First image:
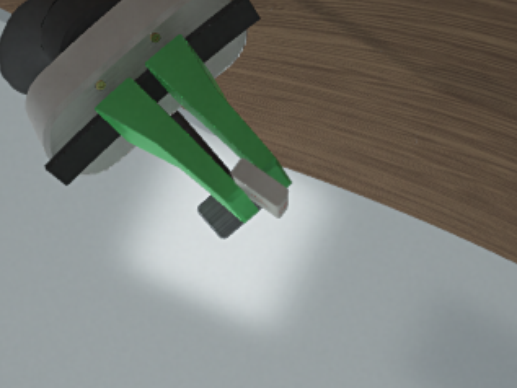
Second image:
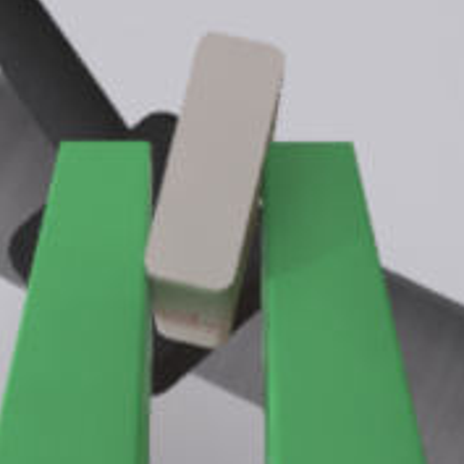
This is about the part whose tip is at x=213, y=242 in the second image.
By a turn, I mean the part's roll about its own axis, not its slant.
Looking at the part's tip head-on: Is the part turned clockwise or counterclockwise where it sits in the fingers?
Counterclockwise
